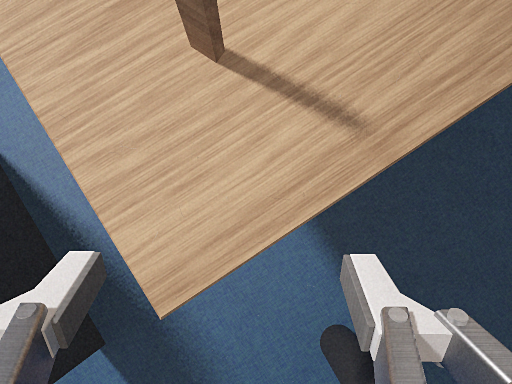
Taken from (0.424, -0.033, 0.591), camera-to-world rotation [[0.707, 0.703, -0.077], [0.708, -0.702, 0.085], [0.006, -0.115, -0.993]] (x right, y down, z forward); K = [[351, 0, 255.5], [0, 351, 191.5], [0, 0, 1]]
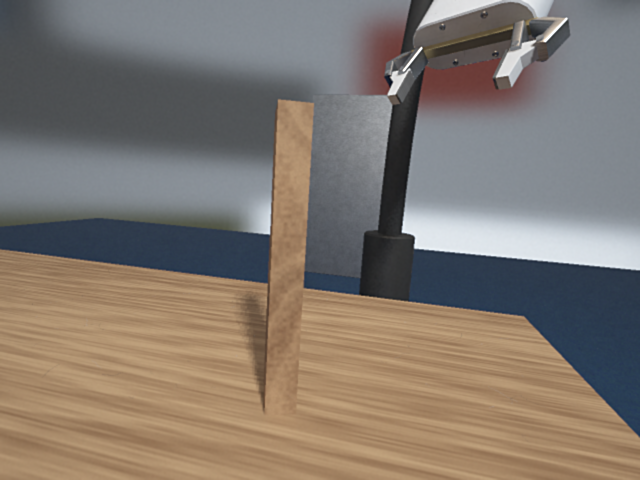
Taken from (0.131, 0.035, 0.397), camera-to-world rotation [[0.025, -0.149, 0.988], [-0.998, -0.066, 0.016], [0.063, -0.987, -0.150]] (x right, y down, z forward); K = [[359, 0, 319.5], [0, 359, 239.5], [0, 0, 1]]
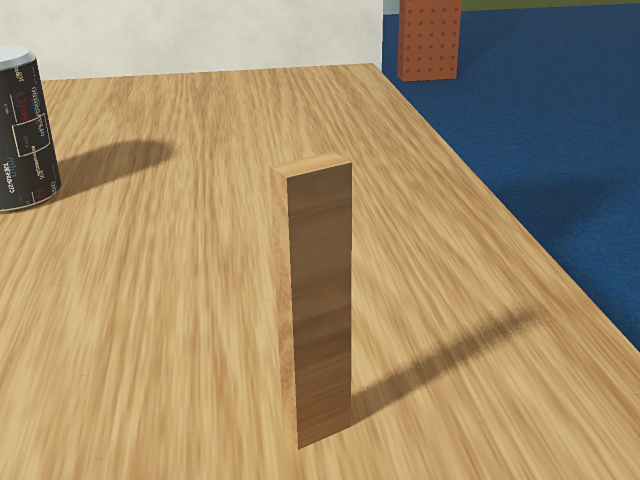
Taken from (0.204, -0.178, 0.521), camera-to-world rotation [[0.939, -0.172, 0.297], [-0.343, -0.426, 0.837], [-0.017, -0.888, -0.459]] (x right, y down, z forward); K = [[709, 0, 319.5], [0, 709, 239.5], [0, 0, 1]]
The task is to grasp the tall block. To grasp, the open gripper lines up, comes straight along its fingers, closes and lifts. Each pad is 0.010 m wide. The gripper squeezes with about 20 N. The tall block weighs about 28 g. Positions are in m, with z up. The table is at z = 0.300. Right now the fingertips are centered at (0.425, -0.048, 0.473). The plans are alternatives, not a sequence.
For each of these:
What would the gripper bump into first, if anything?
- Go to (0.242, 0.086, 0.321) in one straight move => The tall block
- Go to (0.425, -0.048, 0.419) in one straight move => Nothing
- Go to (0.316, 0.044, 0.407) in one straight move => Nothing
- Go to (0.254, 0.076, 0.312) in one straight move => The tall block
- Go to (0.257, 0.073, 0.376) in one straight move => The tall block
